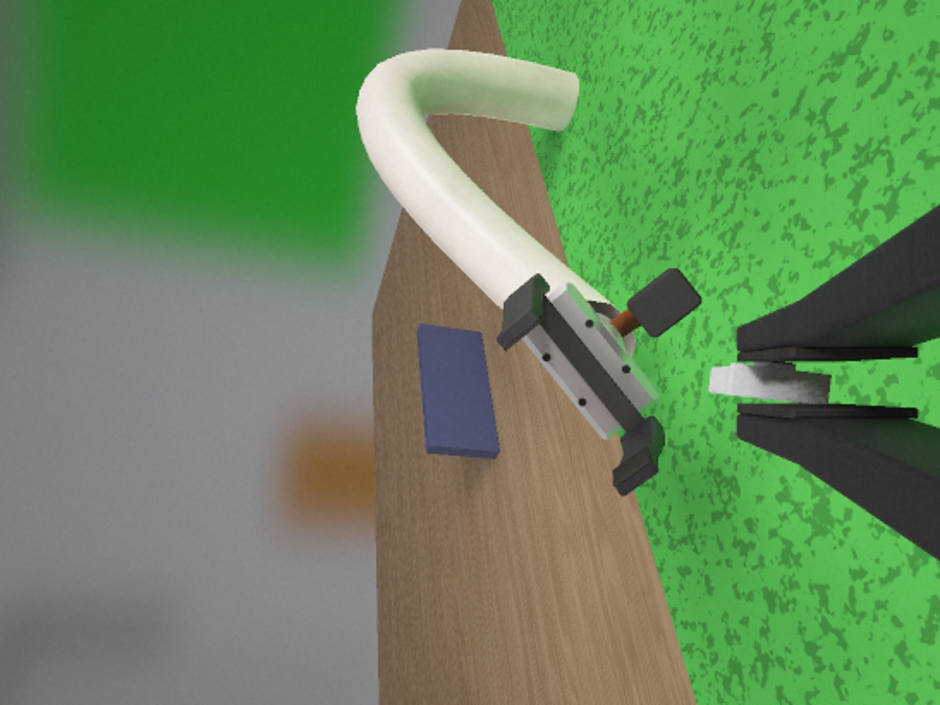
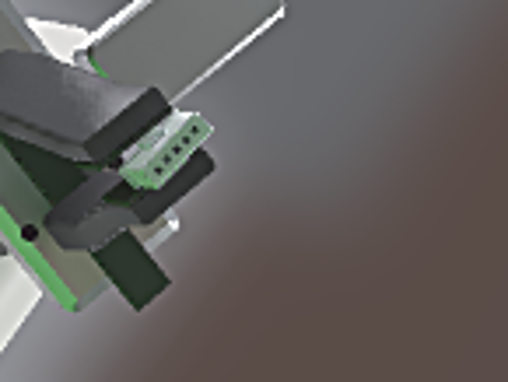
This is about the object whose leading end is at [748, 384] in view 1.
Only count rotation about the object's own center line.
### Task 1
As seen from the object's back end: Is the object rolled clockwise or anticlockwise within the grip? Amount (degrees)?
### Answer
7 deg clockwise
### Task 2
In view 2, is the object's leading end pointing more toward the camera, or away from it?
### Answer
toward
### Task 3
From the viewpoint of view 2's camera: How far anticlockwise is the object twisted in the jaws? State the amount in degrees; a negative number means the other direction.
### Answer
7
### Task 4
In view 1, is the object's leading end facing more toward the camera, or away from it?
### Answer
away
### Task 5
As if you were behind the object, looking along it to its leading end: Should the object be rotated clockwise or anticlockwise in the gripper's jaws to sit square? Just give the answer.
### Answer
anticlockwise
